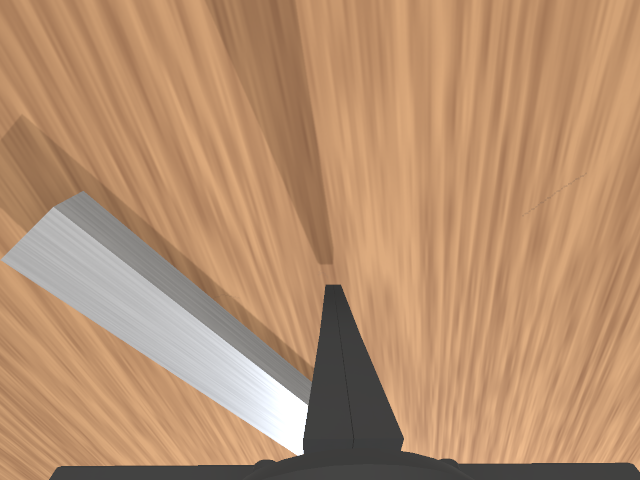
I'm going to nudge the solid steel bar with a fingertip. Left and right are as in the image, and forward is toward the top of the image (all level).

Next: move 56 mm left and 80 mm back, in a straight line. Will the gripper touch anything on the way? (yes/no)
yes

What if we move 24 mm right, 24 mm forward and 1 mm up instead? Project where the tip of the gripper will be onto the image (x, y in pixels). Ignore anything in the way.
(395, 241)
